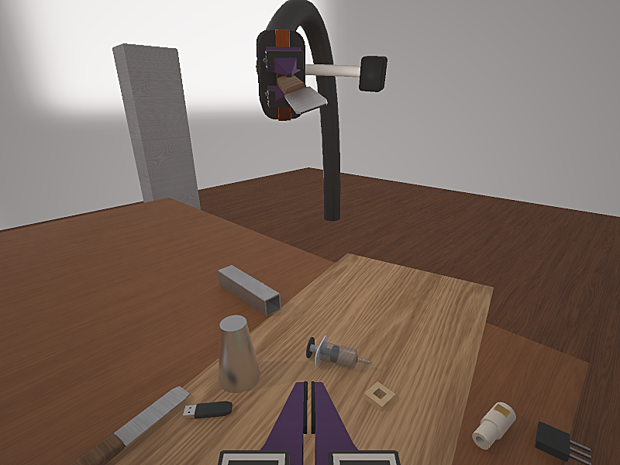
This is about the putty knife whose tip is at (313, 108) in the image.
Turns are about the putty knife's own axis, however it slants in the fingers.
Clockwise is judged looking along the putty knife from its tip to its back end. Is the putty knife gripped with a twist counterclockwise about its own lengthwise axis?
Yes

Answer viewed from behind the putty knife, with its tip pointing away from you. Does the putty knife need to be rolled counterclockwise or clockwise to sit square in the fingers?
Counterclockwise
